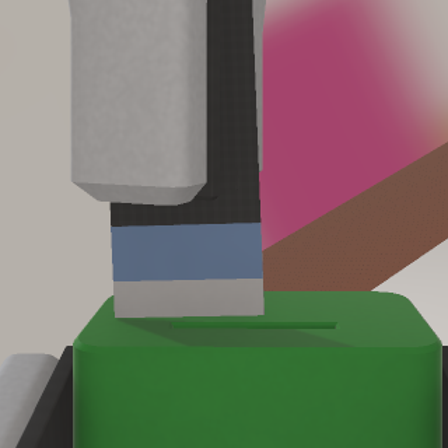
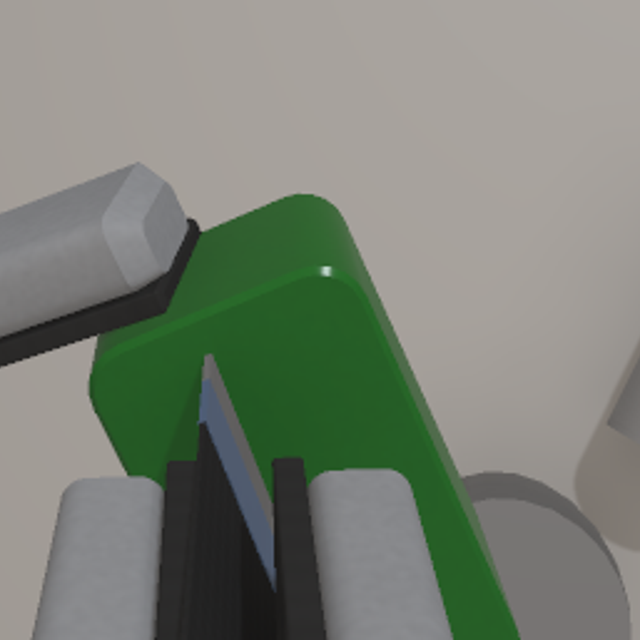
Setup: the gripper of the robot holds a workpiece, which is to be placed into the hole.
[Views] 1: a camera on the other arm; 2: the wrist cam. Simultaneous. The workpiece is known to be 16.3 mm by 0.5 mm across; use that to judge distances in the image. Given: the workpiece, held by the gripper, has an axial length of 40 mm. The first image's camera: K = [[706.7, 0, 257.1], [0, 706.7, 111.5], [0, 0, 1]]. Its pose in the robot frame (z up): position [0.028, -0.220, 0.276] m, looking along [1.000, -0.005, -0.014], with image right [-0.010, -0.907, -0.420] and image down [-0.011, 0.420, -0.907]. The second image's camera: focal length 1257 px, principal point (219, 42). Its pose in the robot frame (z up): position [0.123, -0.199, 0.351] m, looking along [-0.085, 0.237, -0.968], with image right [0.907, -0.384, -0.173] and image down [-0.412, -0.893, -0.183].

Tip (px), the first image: (189, 315)
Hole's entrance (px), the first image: (254, 325)
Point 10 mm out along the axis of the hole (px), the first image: (254, 231)
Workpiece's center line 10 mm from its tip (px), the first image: (185, 224)
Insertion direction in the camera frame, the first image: [0.00, 1.00, 0.01]
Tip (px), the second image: (248, 454)
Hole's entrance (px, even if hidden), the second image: (265, 539)
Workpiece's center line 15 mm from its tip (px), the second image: (247, 580)
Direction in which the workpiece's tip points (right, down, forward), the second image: [0.03, -0.18, 0.98]
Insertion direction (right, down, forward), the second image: [0.00, -0.21, 0.98]
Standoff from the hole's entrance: 0.5 mm
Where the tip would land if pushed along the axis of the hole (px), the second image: (248, 451)
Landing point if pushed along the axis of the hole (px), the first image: (189, 320)
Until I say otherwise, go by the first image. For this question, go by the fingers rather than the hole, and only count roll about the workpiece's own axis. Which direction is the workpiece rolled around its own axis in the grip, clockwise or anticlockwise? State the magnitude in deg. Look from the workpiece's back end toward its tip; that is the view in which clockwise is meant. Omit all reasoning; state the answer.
19.0° anticlockwise
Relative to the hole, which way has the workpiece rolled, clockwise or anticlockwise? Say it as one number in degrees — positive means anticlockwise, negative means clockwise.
-3.3
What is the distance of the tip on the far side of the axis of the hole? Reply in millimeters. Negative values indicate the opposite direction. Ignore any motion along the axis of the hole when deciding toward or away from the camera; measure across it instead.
2.1
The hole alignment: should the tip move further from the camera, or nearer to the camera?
Nearer
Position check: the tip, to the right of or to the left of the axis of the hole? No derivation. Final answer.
Left
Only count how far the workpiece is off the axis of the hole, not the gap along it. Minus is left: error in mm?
-6.9 mm
